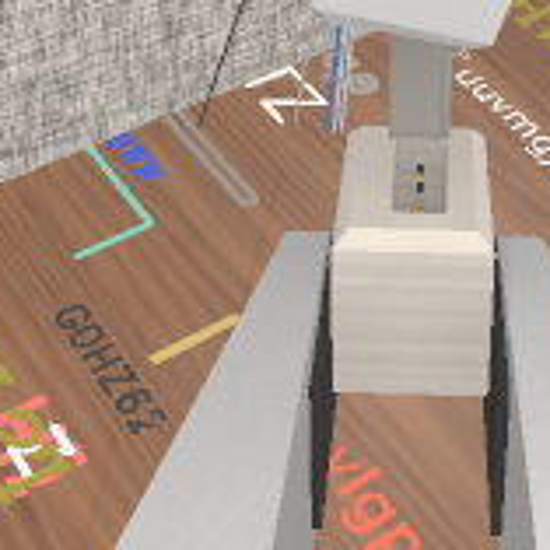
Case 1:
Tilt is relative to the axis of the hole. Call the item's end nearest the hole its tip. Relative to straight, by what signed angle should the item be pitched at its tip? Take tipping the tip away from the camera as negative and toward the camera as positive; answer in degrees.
-24°
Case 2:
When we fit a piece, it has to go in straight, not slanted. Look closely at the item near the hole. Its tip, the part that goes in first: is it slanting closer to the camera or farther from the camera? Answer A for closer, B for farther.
A
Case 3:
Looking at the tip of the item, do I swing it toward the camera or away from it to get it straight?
Away
